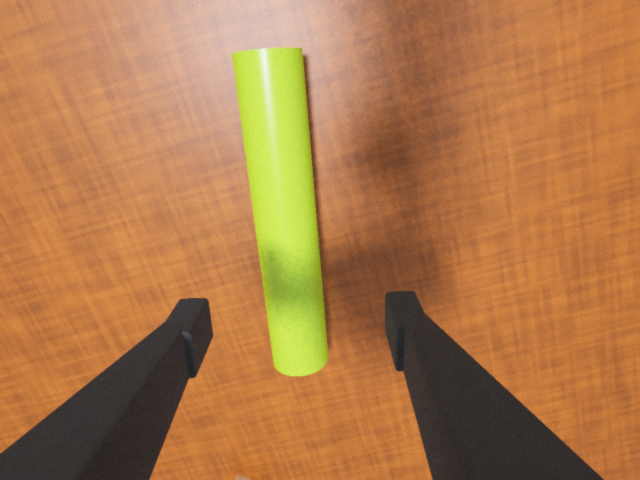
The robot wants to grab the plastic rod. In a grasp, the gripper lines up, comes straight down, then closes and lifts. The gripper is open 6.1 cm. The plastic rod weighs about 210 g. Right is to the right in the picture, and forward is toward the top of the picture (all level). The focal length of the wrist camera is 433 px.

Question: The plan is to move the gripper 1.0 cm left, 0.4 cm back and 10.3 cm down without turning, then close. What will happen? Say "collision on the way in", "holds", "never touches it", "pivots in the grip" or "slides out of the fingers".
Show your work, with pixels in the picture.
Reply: Open fingertips: (236, 233) and (342, 230)
Their height above the table: 4.2 cm
Way in: clear.
Between the pads: nothing. They close 0.4 cm short of it.
Answer: never touches it

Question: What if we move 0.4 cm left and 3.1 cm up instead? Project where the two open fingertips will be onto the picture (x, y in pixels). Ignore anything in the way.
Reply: (173, 372) and (388, 365)

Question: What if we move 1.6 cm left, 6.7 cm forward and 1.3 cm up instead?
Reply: (122, 124) and (346, 116)

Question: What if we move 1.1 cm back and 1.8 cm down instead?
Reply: (224, 319) and (377, 314)

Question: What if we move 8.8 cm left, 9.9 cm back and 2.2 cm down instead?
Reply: (55, 477) and (183, 474)

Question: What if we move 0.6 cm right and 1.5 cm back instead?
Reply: (232, 354) and (400, 348)

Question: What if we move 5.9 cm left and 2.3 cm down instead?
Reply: (77, 289) and (228, 284)

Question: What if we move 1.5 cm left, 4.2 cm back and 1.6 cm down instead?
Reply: (193, 386) and (338, 381)
